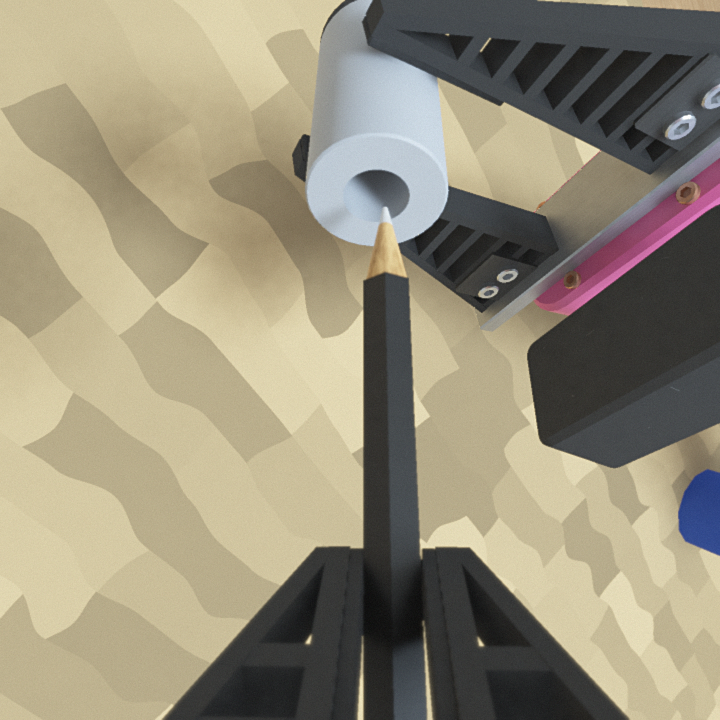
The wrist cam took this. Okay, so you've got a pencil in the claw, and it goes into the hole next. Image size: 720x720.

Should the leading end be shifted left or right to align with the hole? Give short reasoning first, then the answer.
Leading end at (385, 208), hole at (376, 197)
Gap along the axis ≈ 5.8 mm
Pushed straight in, it lands at (384, 184)
Its miss has a component of 8.5 px right
Scale that way ≈ 5.87 px/mm
Offset = 8.5 / 5.87 = 1.4 mm
=> left
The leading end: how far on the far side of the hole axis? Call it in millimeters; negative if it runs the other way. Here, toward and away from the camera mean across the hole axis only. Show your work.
Leading end at (385, 208), hole at (376, 197)
Gap along the axis ≈ 5.8 mm
Pushed straight in, it lands at (384, 184)
Its miss has a component of 12.5 px to the near side
Scale that way ≈ 4.65 px/mm
Offset = 12.5 / 4.65 = 2.7 mm
=> -2.7
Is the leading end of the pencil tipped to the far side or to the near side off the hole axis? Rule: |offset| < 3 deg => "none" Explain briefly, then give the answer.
If it were straight, the pencil would be seen about 42° from end-on
It's seen about 49° from end-on
Its tail end leans 49 - 42 = 7° to the far side, so its leading end points to the near side
=> near side
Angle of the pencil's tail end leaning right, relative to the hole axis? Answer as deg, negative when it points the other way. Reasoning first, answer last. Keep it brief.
Leading end at (385, 208)
50 mm back along its center line: (391, 526)
If it were straight, that would be at (388, 515)
The difference has a component of 4.3 px right
At about 8.42 px/mm, that's 4.3 / 8.42 = 0.5 mm
Its tail end leans asin(0.5 / 50) = 1° that way, so its leading end points left
=> +1
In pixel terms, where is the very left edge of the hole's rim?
(342, 197)
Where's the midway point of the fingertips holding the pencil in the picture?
(392, 568)
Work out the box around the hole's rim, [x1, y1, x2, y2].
[342, 169, 409, 221]
